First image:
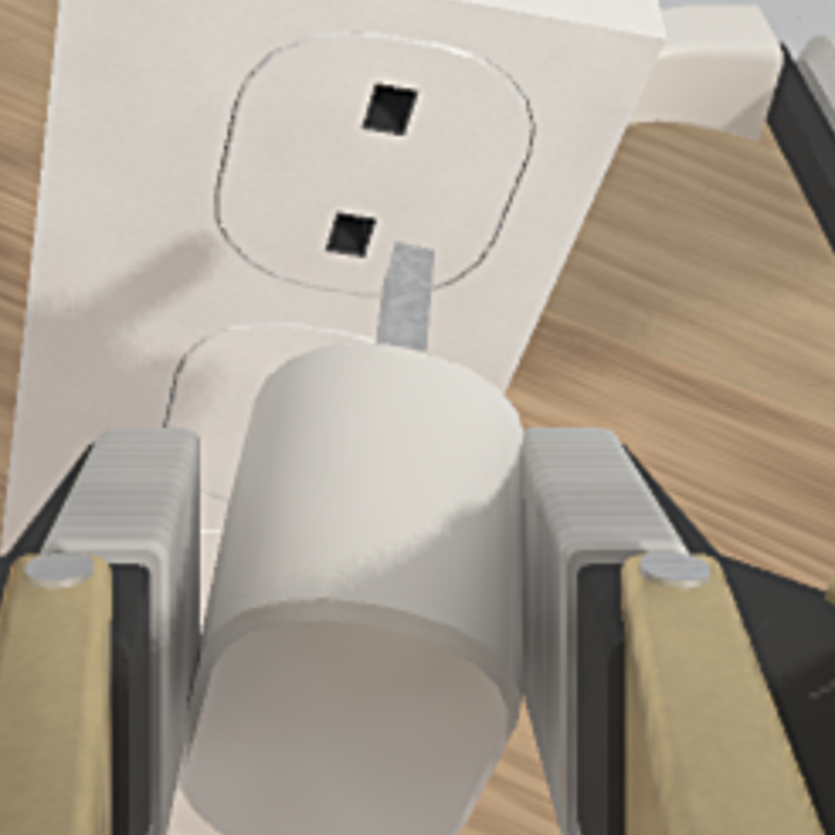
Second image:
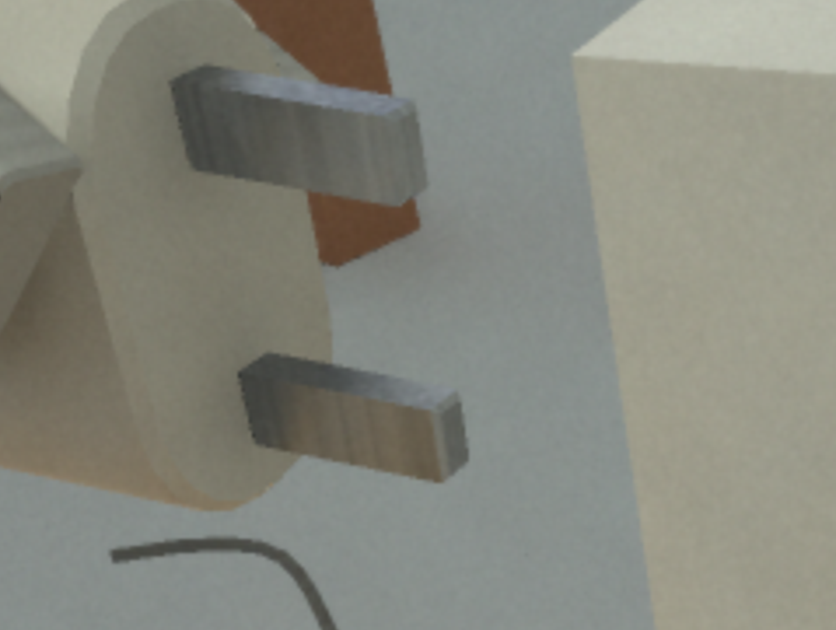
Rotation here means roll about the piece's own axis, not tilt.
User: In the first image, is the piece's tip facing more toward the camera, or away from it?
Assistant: away
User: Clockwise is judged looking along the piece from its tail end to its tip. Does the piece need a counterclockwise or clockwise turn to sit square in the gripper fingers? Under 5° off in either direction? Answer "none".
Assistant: counterclockwise
